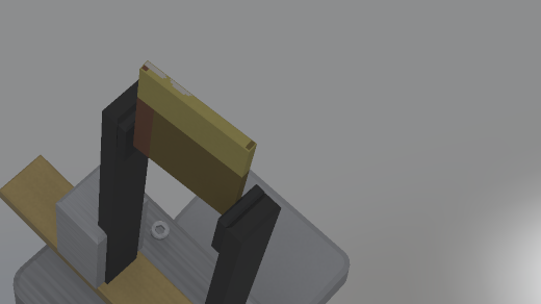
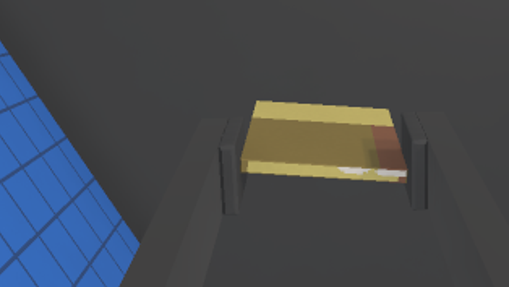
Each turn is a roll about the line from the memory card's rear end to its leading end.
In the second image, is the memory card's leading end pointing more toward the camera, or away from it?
Away

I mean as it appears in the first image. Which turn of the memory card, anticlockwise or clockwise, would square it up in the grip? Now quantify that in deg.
Clockwise, 6 degrees

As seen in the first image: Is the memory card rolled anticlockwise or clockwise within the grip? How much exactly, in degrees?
Anticlockwise, 6 degrees
